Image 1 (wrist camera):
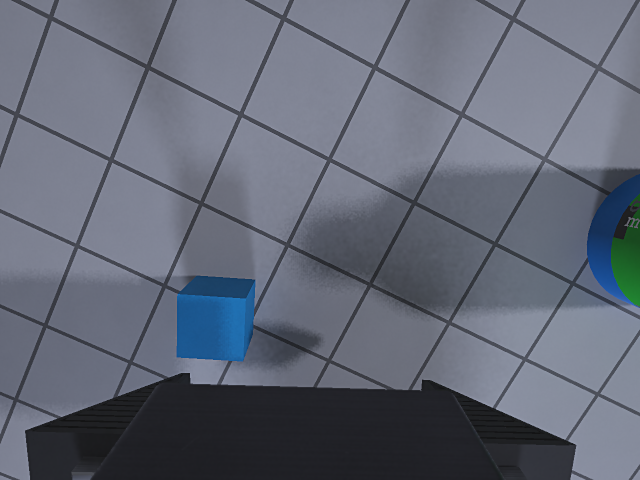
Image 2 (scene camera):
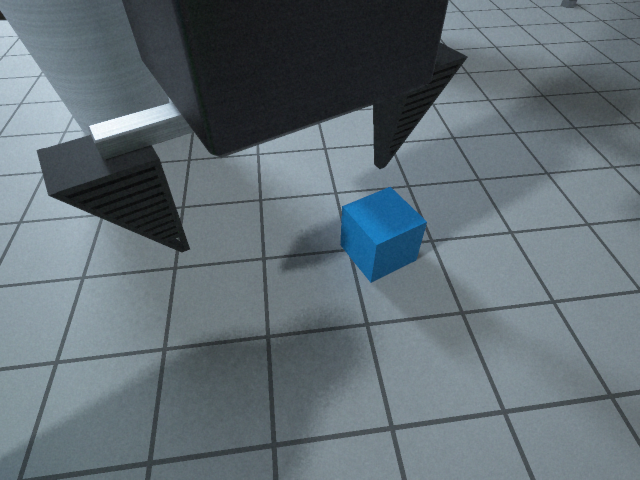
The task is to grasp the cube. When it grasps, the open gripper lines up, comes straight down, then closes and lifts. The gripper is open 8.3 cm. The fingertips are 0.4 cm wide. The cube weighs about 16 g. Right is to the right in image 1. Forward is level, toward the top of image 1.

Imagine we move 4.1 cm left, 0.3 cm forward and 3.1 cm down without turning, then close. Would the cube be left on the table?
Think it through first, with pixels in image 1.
Open fingertips: [116, 334] and [310, 340]
Their height above the table: 1.1 cm
Way in: clear.
The fingers overlap it by 1.5 cm from their tips.
Width at the pads: 2.5 cm
Once gripped, the pads press on it head-on.
Weight: about 16 g
Center of mass: [218, 315], 1.1 cm horizontally from the middle of where it's gripped
The pads can hold that.
Answer: No.

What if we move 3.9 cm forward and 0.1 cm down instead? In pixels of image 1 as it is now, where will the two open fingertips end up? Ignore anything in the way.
[183, 272] and [426, 280]

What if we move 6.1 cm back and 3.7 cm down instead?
[221, 455] and [395, 459]
